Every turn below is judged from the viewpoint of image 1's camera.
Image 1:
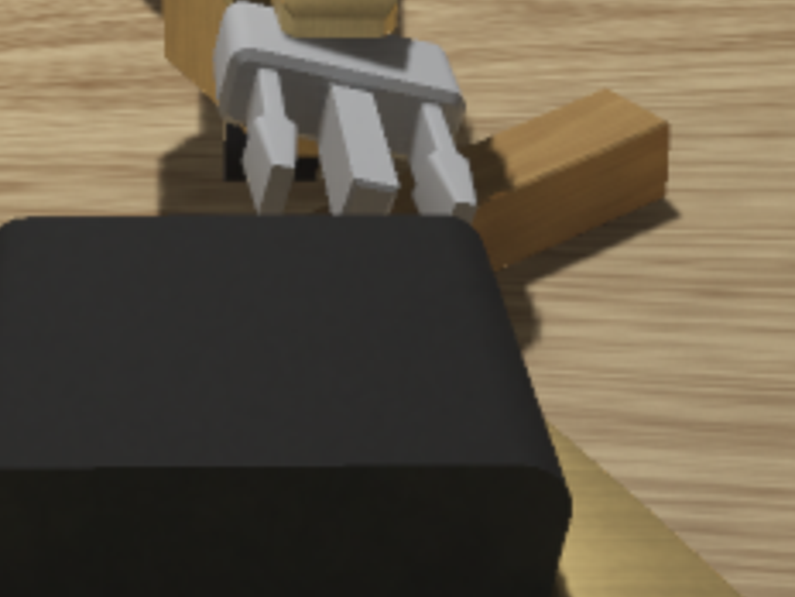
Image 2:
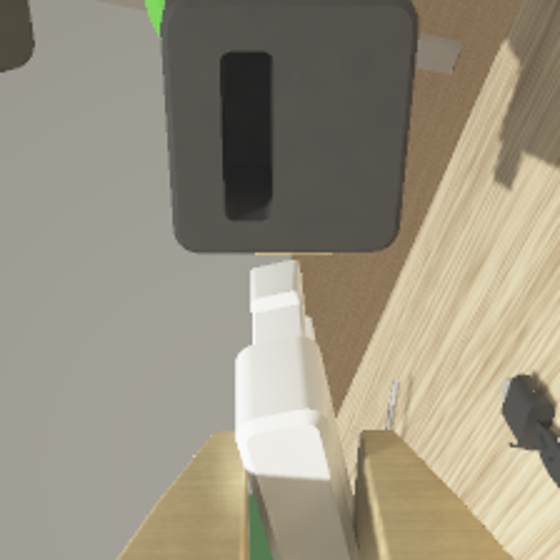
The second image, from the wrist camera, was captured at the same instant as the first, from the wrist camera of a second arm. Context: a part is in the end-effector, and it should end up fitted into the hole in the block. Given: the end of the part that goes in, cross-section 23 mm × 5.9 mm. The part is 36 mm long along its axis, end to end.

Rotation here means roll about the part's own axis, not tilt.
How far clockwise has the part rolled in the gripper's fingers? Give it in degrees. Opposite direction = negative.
12.9
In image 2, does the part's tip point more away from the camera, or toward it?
away
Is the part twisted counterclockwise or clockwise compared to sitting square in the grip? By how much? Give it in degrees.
clockwise, 12.9°
